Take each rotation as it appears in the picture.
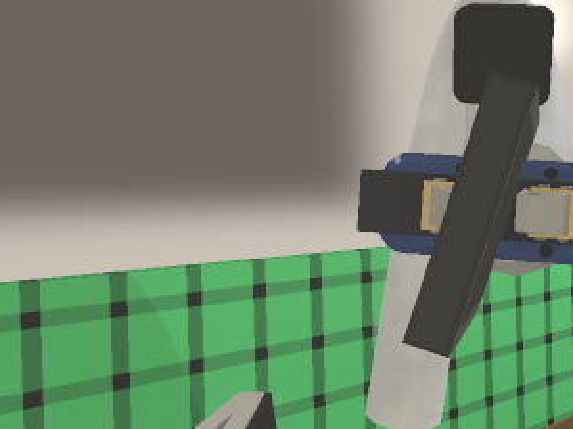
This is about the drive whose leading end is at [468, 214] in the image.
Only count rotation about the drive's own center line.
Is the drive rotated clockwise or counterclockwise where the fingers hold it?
clockwise
